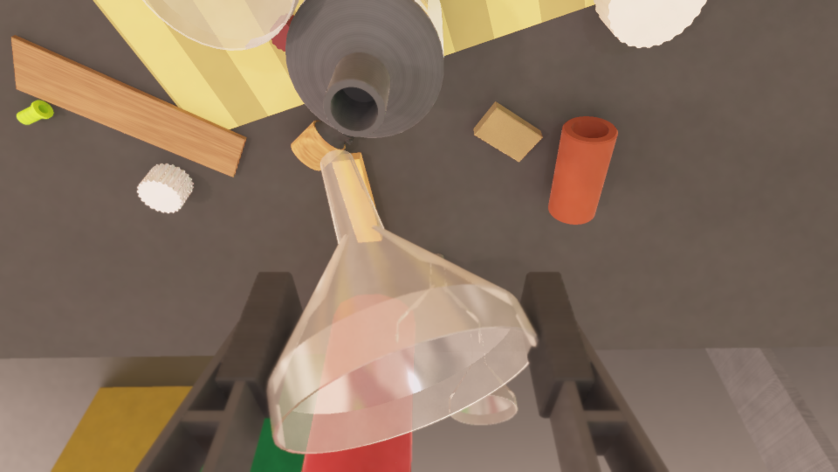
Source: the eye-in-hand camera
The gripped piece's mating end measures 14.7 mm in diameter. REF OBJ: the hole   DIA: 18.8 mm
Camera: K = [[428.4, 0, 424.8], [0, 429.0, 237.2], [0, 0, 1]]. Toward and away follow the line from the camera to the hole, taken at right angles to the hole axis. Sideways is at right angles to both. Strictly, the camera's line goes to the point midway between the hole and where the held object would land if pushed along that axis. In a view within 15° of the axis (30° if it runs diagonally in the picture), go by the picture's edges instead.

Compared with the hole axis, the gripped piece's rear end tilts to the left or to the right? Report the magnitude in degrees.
right, 22°

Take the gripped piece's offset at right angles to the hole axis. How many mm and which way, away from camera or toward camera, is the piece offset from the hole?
4.5 mm away from the camera.

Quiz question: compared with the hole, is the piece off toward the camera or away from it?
Away from it

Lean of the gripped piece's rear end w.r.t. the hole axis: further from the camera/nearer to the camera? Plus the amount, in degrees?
further, 1°

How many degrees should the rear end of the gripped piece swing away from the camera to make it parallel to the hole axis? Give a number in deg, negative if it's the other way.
-1

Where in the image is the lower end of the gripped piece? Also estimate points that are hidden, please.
(337, 162)

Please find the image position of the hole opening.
(354, 109)

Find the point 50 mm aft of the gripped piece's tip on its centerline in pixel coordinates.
(375, 279)

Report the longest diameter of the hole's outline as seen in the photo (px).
49 px

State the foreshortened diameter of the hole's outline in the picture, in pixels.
42 px

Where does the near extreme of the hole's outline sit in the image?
(360, 88)

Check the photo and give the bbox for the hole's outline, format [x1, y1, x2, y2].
[330, 87, 378, 131]

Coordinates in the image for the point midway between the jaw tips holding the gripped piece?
(409, 292)

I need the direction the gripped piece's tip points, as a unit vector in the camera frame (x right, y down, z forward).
[-0.34, -0.76, 0.56]

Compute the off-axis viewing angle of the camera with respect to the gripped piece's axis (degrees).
43°

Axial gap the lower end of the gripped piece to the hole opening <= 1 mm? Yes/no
no

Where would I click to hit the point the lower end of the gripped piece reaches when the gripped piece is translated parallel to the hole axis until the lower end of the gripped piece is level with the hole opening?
(349, 119)
